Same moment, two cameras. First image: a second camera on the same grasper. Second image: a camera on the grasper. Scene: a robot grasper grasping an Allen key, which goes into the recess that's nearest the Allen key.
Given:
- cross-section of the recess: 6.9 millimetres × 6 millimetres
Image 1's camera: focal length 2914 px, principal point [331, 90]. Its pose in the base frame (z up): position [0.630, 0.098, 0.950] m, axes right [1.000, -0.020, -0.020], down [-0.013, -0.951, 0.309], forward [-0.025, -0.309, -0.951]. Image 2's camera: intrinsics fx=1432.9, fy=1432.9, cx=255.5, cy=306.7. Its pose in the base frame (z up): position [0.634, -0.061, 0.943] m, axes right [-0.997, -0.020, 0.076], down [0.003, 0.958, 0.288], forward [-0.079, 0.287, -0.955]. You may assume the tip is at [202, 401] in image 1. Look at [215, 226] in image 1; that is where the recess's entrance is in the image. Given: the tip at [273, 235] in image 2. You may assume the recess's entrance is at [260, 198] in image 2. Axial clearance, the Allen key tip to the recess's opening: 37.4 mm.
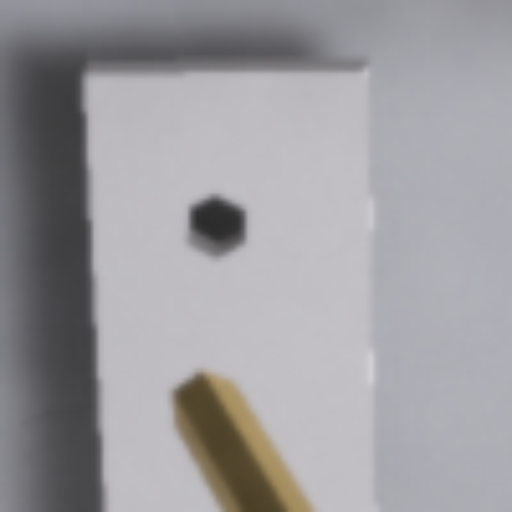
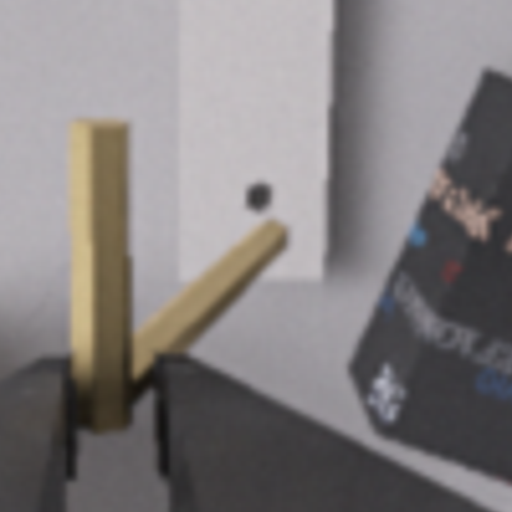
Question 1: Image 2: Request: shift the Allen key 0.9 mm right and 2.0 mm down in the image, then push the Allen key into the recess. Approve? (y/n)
No. Tilt the Allen key's tail end 17° right, pivoting on its tip. Then make that move, and push it straight in.
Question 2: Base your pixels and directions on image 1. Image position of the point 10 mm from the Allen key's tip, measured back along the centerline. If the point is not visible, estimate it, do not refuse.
[231, 450]
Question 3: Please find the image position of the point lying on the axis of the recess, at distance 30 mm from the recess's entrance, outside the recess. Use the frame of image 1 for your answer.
[196, 346]
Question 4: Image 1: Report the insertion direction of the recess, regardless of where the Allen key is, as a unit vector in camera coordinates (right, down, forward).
[0.02, -0.31, 0.95]
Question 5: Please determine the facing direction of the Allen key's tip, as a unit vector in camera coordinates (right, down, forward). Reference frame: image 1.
[-0.28, -0.31, 0.91]
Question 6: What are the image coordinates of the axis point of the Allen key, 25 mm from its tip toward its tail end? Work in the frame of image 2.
[236, 270]
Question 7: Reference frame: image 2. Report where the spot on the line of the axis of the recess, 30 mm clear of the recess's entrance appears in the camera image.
[274, 236]
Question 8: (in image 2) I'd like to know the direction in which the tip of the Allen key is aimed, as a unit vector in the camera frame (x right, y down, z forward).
[0.23, -0.25, 0.94]
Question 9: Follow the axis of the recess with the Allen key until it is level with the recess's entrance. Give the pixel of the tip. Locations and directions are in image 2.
[255, 187]
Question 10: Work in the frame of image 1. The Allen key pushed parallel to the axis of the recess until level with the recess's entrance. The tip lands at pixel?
[226, 245]
